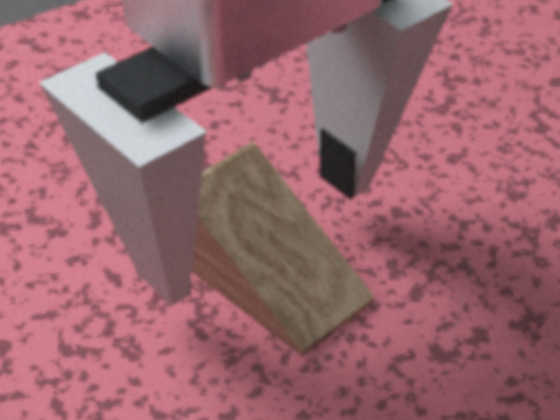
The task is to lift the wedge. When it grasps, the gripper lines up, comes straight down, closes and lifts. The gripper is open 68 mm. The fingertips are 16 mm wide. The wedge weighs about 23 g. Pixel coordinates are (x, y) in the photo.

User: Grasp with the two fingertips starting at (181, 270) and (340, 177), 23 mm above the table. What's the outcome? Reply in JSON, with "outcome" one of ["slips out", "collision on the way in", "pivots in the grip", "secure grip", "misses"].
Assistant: {"outcome": "secure grip"}
